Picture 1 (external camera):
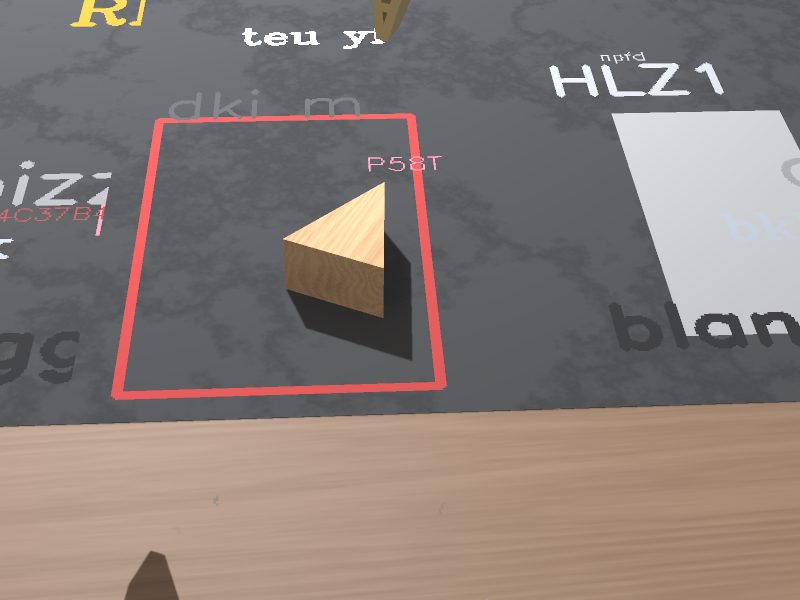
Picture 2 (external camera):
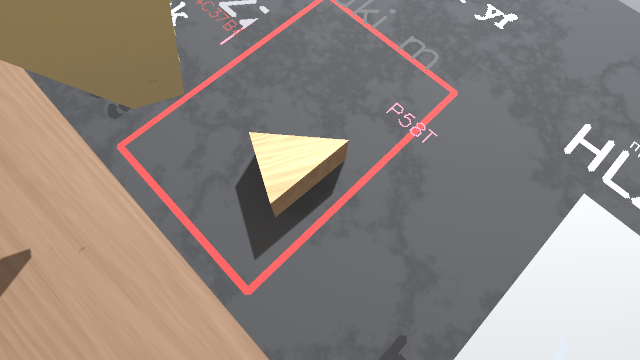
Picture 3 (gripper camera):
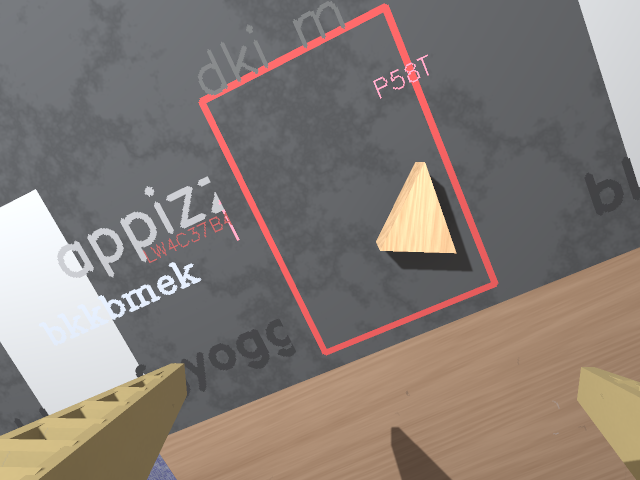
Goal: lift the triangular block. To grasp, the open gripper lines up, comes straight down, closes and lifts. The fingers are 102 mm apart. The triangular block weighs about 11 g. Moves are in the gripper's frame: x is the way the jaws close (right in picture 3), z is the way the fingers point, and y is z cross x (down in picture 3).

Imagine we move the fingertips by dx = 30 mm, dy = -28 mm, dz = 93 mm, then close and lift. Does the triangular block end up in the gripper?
No.

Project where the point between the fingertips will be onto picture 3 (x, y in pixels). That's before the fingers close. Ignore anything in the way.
[421, 221]
